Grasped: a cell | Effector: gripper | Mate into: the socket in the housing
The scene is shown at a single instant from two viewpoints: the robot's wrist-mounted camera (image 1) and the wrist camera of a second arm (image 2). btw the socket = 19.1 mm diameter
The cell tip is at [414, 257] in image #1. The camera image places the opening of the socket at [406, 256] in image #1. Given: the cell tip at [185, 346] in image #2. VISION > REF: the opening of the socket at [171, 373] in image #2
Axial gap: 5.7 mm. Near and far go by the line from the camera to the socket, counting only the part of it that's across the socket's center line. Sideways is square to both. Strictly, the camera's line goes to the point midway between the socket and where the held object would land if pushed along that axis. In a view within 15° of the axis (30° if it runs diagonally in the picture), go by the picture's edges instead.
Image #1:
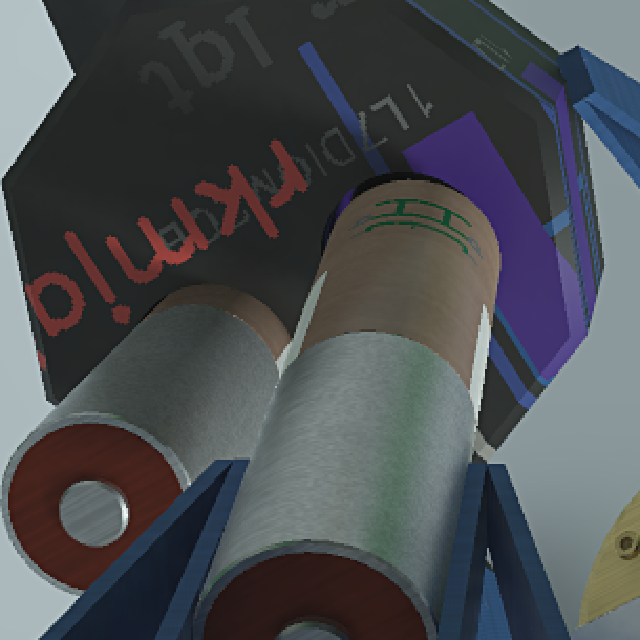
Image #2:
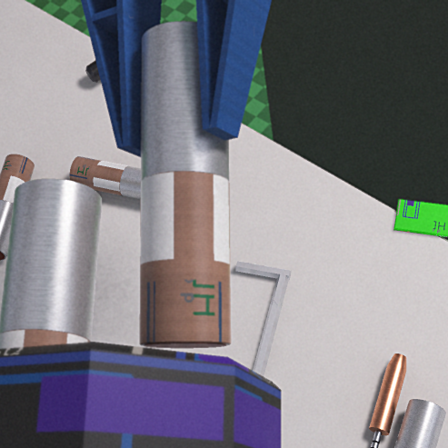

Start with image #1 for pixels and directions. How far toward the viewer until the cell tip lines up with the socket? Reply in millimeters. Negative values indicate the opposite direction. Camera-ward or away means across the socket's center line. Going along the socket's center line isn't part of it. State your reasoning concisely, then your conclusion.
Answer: Image #1: leading end at [414, 257], socket at [406, 256]
Image #2: leading end at [185, 346], socket at [171, 373]
Let g be the gap along the axis, d the offset away from image #1's camera, and s the offset to the right in image #1
s ≈ 0.8 mm
In image #1 it looks -0.3 mm out along the axis: 0.33 g + 0.94 d - 0.01 s = -0.3
In image #2 it looks 5.6 mm out along the axis: 0.98 g + 0.08 d + 0.17 s = 5.6
Solving: g = 5.8 mm, d = -2.3 mm
So: -2.3
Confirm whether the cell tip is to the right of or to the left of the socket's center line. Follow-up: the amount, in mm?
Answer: 0.8 mm right
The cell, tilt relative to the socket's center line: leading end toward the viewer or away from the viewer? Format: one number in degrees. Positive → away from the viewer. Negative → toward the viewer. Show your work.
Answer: Leading end at [414, 257]
50 mm back along its center line: [345, 530]
If it were straight, that would be at [304, 438]
The difference has a component of 61.7 px away from the viewer
At about 11.66 px/mm, that's 61.7 / 11.66 = 5.3 mm
Its back end leans asin(5.3 / 50) = 6° that way, so its leading end points toward the viewer
So: -6
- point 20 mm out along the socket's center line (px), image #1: [370, 314]
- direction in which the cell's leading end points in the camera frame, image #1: [0.00, -0.34, 0.94]
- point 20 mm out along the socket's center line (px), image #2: [175, 277]
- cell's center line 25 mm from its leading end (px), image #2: [185, 223]
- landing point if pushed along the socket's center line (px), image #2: [184, 374]
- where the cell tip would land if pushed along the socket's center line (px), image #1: [423, 242]
